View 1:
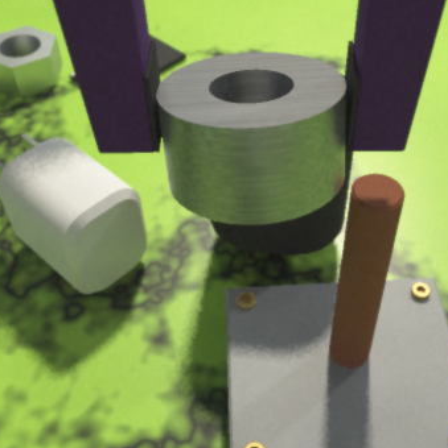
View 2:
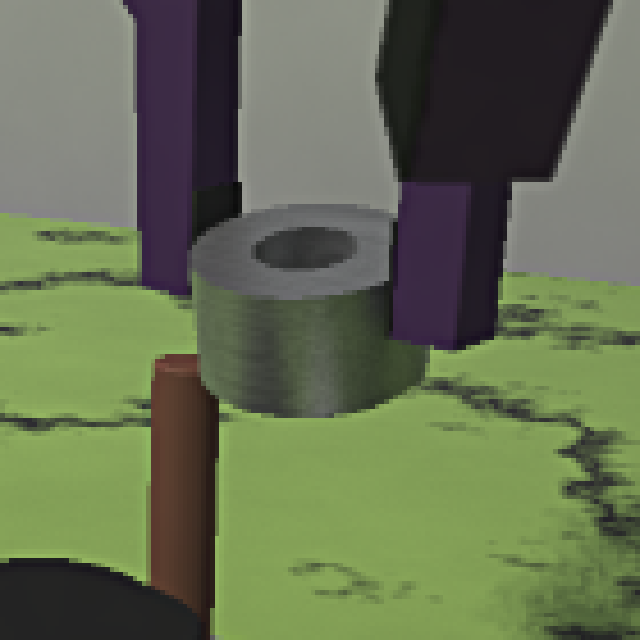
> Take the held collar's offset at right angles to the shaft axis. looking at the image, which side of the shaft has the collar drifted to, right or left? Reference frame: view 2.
right
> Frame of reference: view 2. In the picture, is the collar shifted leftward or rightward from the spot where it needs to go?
It's shifted rightward.
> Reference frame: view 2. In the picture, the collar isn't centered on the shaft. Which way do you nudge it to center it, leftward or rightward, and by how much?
Leftward, 18 mm
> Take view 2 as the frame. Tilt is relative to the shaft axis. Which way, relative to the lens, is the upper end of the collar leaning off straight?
Toward the lens
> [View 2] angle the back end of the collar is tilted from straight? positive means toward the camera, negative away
+12°
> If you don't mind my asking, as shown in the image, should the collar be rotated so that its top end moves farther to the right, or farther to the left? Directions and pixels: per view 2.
Its top end should move 6° farther to the right.
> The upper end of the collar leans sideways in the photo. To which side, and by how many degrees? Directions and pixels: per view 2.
Left, 6°
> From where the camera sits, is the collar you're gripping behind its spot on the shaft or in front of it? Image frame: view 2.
In front
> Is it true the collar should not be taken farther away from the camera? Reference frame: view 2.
No
